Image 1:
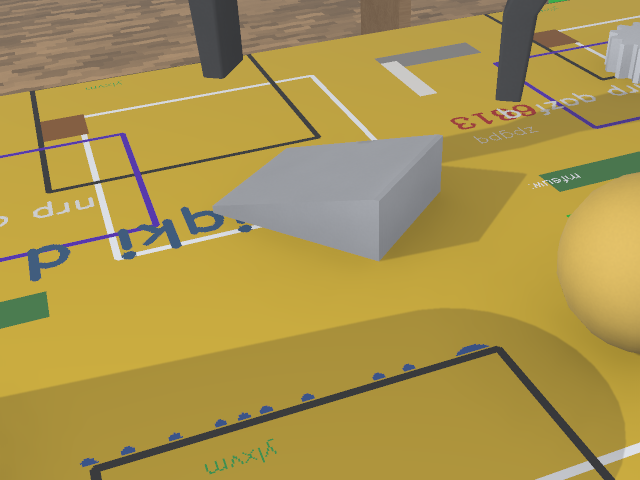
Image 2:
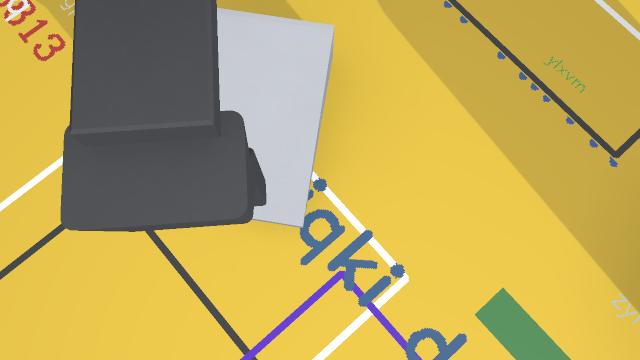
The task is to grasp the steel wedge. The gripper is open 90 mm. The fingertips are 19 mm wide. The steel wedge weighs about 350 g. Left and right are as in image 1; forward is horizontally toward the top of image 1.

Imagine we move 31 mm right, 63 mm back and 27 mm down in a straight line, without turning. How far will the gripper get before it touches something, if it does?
About 40 mm
